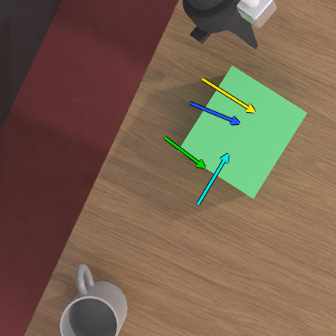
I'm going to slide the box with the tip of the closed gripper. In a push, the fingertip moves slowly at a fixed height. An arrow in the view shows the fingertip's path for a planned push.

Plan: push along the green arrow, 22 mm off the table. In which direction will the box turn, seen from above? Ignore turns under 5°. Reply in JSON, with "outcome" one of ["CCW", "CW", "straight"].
{"outcome": "CCW"}
